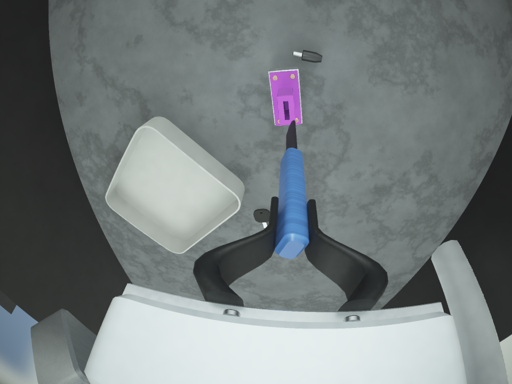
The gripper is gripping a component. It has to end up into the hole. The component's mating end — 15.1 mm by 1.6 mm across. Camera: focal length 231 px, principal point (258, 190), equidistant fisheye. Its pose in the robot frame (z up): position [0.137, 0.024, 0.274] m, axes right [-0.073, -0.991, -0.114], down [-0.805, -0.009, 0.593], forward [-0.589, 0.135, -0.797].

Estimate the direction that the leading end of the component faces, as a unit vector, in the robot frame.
[0.04, 0.00, -1.00]

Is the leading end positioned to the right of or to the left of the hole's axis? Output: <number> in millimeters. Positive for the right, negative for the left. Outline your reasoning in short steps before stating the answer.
Leading end at (290, 124), hole at (286, 110)
Gap along the axis ≈ 17.6 mm
Pushed straight in, it lands at (290, 118)
Its miss has a component of 3.8 px to the right
Scale that way ≈ 1.1 px/mm
Offset = 3.8 / 1.1 = 3.5 mm
Answer: 3.5

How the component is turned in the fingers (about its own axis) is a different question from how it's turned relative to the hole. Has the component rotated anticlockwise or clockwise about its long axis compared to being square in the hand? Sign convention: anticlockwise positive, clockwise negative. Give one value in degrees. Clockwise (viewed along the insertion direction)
-19

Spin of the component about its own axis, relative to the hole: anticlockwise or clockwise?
Clockwise

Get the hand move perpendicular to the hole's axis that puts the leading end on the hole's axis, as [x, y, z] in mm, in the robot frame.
[7.1, 3.3, 0.0]

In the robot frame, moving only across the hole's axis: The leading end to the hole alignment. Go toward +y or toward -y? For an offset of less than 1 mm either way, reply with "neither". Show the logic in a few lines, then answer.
Move to the right ≈ -3.5 mm, along [-0.02, -1.00, 0.00]
Move further from the camera ≈ -7.0 mm, along [-1.00, 0.02, 0.00]
y: -3.5 × -1.0 + -7.0 × 0.02 = 3.4 mm
Answer: +y

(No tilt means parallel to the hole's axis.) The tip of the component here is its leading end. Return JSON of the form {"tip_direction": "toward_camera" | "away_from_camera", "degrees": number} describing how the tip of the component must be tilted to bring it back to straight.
{"tip_direction": "away_from_camera", "degrees": 2}

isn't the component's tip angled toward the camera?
yes

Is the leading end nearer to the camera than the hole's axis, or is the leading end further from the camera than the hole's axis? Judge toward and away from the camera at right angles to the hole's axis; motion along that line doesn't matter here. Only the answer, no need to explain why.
Further

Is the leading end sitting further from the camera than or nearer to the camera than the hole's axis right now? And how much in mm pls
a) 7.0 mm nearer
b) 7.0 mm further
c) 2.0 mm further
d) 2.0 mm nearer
b
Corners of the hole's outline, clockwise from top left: (283, 101), (288, 101), (289, 119), (284, 120)
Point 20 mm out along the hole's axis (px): (286, 117)
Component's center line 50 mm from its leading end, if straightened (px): (290, 150)
